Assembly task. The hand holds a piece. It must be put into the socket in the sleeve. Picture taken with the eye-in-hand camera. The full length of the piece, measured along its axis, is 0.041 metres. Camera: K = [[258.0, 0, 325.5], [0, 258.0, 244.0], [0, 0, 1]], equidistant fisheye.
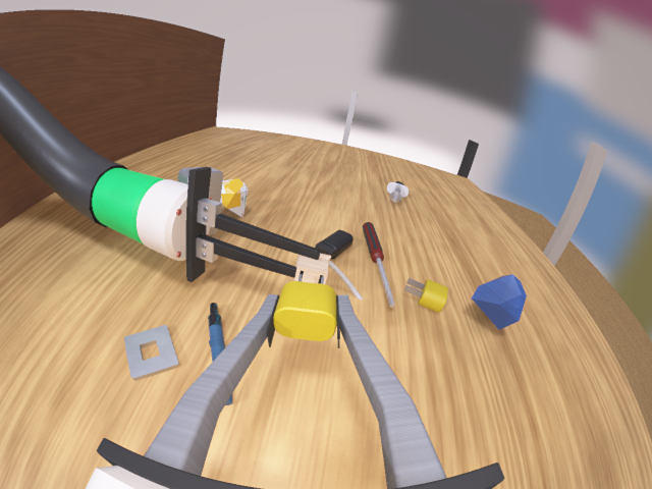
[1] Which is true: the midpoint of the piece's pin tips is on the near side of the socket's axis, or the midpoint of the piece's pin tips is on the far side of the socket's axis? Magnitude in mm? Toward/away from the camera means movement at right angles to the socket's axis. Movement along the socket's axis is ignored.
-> near side, 5 mm
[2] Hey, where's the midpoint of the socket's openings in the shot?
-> (310, 277)
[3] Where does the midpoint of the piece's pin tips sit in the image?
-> (311, 279)
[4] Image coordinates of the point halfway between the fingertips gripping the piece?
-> (307, 302)
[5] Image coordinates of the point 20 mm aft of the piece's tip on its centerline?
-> (308, 299)
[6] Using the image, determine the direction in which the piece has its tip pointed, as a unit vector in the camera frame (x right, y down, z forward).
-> [0.03, -0.40, 0.92]
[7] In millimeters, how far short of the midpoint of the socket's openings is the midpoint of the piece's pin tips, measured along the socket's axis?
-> 10 mm
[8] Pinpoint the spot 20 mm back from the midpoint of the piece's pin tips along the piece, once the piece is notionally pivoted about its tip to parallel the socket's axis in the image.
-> (309, 299)
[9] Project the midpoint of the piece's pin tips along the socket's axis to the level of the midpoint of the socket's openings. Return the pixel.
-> (312, 271)
